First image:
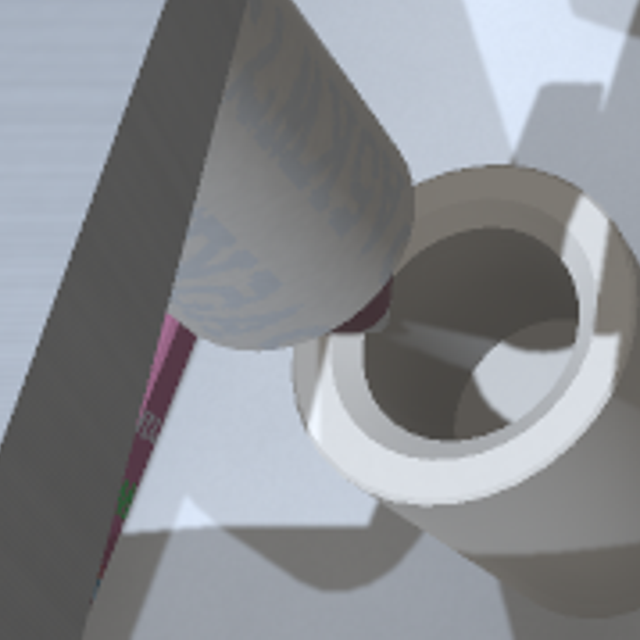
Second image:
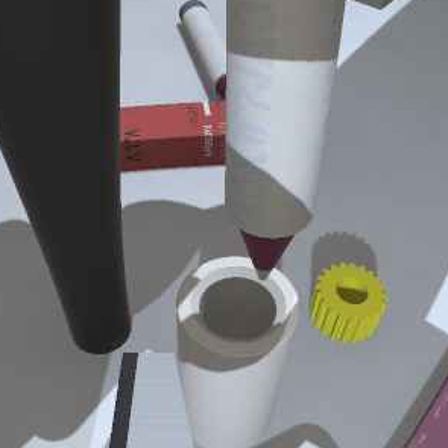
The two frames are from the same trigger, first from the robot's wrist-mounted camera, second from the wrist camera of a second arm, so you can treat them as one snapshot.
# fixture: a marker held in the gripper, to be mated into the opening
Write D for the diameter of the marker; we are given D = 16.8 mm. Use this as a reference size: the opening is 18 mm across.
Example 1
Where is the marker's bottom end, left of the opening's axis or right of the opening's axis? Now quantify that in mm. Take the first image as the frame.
Left, 4 mm
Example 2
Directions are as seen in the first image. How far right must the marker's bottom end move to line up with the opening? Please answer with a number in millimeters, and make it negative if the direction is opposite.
4
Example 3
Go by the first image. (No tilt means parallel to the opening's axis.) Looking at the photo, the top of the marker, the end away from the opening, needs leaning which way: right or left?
left
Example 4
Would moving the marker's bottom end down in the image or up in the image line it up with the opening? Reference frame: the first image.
Up
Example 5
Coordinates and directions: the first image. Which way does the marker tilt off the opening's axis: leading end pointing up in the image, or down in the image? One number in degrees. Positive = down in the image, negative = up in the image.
0
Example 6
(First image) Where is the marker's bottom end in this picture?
[377, 321]
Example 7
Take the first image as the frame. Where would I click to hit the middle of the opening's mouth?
[465, 323]
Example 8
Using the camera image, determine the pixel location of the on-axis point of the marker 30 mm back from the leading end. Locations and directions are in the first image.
[242, 178]
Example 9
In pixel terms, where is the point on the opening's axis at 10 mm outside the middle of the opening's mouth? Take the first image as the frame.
[429, 285]
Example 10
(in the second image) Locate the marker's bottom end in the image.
[262, 277]
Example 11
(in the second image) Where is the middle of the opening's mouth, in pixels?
[238, 302]
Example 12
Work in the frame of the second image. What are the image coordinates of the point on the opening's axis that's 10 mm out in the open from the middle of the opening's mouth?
[241, 275]
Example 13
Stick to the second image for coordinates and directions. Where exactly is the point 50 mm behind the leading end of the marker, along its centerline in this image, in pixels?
[280, 76]
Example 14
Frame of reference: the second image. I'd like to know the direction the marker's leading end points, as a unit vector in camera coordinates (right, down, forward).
[0.03, 0.51, 0.86]
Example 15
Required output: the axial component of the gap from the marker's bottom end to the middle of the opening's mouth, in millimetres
9 mm
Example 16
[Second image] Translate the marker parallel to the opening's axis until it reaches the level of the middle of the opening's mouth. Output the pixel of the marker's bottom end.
[258, 302]
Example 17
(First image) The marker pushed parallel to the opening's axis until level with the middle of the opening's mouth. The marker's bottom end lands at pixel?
[413, 355]
